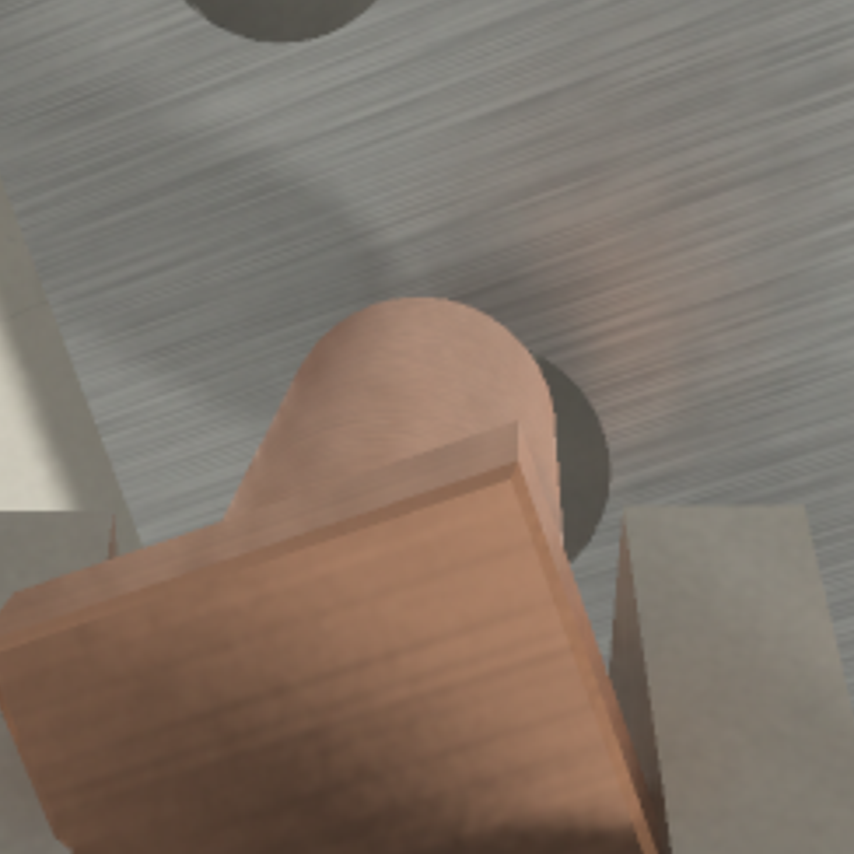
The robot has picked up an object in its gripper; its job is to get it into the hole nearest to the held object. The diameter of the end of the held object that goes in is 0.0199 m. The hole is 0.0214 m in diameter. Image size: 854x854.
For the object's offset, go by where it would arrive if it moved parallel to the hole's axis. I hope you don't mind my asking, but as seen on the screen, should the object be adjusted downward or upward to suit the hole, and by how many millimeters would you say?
Downward, 6.8 mm
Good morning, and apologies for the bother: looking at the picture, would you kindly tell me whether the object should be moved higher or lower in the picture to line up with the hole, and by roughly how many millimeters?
Lower, by 6.8 mm
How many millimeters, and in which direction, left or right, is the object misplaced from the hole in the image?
2.1 mm, left
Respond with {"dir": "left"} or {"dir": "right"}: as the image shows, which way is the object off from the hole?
{"dir": "left"}
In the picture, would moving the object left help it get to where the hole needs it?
No
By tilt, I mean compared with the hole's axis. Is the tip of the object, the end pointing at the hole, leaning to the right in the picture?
No
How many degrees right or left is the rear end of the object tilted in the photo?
6.9° right.
